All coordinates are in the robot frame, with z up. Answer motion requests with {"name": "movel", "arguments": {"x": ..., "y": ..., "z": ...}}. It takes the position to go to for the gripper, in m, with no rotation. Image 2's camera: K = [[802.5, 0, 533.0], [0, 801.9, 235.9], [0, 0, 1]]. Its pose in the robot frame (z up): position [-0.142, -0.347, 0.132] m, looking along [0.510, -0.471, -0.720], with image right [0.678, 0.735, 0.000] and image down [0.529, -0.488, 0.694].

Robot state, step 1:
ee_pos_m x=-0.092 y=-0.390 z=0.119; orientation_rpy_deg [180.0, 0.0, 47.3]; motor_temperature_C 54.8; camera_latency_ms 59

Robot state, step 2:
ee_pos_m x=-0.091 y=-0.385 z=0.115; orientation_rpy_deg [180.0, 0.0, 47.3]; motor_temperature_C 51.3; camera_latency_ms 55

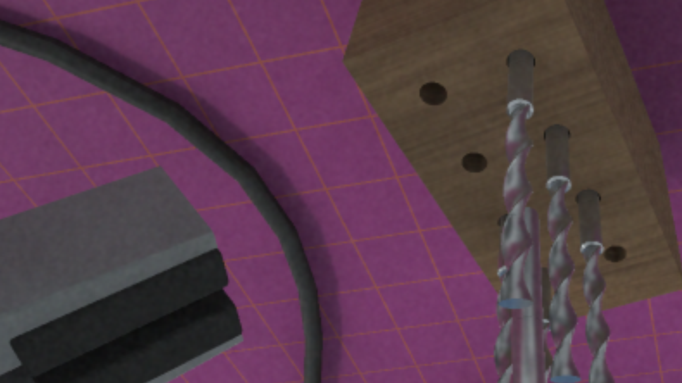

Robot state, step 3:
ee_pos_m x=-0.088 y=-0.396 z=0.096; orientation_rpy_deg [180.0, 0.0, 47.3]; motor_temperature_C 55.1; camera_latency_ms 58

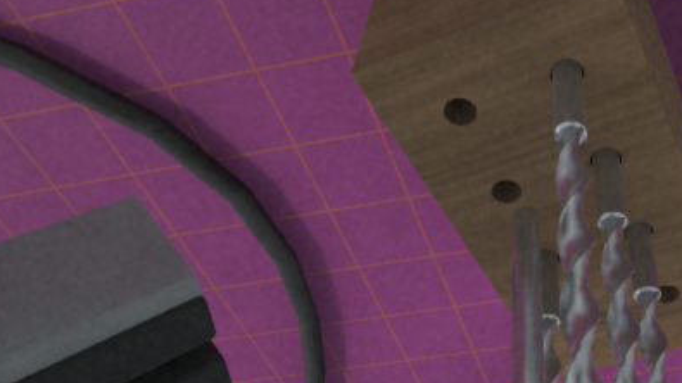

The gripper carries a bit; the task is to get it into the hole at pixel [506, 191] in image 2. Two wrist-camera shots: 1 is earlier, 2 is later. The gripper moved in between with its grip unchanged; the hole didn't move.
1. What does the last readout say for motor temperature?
55.1 C
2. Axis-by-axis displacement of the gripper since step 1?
x=0.004 y=-0.006 z=-0.023
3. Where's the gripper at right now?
x=-0.088 y=-0.396 z=0.096
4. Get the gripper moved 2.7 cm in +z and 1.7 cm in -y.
{"name": "movel", "arguments": {"x": -0.088, "y": -0.413, "z": 0.123}}
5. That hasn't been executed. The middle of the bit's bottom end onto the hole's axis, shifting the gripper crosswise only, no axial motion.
{"name": "movel", "arguments": {"x": -0.089, "y": -0.399, "z": 0.096}}
